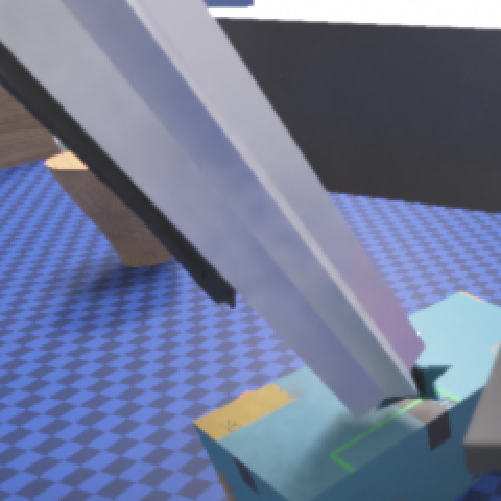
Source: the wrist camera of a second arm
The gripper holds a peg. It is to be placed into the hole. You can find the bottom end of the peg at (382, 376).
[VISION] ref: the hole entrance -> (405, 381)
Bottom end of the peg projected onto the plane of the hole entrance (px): (388, 405)
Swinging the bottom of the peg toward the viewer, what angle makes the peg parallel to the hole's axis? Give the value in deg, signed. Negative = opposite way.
+12
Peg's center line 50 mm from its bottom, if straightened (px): (357, 252)
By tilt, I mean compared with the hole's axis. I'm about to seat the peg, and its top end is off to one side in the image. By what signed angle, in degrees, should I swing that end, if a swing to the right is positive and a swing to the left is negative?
19°
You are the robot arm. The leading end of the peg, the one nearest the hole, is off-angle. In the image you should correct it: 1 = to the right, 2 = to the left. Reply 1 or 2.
2
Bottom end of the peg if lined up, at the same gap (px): (400, 353)
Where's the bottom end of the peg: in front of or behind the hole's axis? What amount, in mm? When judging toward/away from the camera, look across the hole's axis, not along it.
In front, 15 mm
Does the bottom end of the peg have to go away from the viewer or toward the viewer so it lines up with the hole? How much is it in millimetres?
Away, 15 mm
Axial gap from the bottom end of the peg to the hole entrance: 14 mm
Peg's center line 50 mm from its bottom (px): (308, 281)
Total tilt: 22 degrees
